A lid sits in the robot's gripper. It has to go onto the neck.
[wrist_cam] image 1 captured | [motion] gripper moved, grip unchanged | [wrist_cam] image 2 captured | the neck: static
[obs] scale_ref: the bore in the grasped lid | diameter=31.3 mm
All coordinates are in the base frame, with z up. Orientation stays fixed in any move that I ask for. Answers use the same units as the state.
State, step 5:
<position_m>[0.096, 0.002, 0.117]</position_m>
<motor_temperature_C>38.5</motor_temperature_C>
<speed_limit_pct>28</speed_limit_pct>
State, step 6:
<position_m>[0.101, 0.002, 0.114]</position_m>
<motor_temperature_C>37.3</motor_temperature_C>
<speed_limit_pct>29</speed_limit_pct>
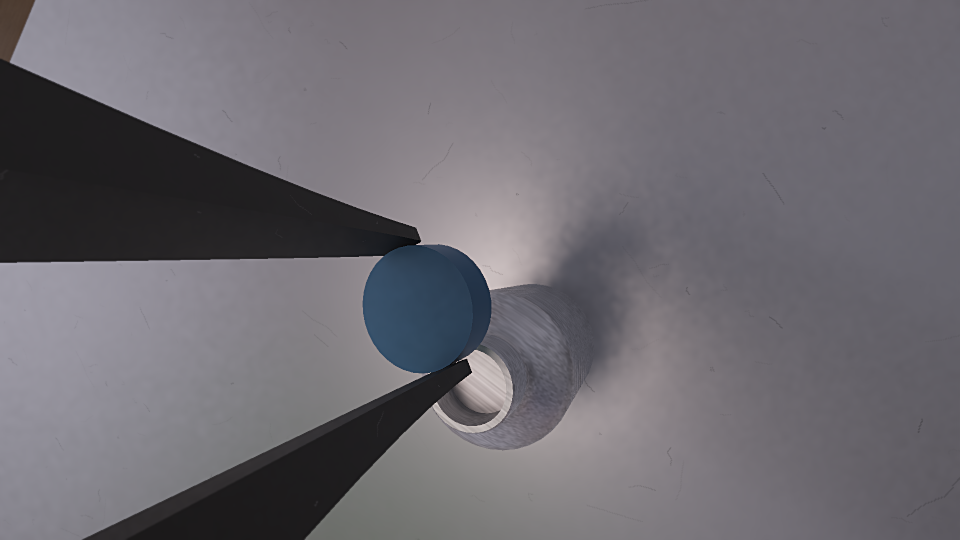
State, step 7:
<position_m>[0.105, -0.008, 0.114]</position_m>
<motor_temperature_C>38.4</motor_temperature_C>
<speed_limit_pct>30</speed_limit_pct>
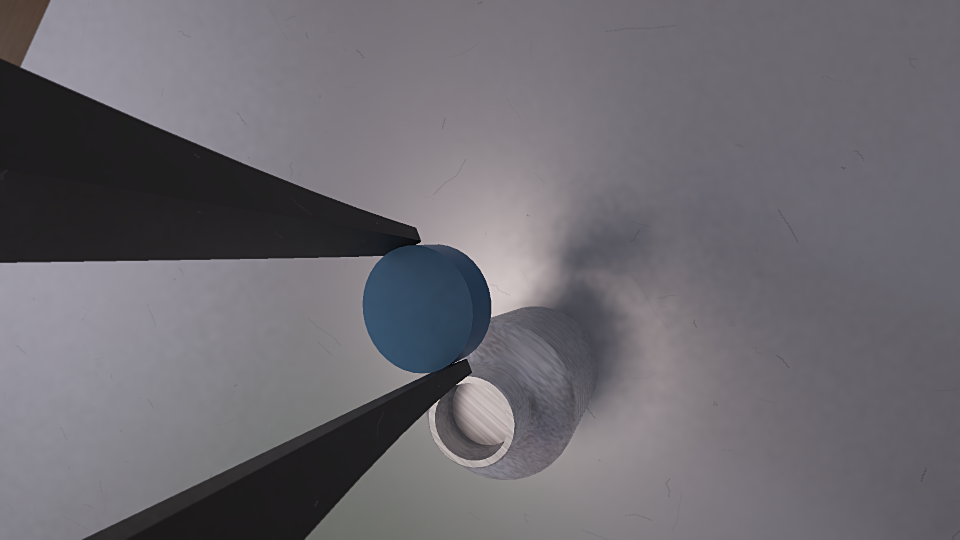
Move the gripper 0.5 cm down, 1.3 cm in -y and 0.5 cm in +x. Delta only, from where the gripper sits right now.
[0.005, -0.013, -0.005]

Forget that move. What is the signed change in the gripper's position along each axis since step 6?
[0.004, -0.010, 0.000]
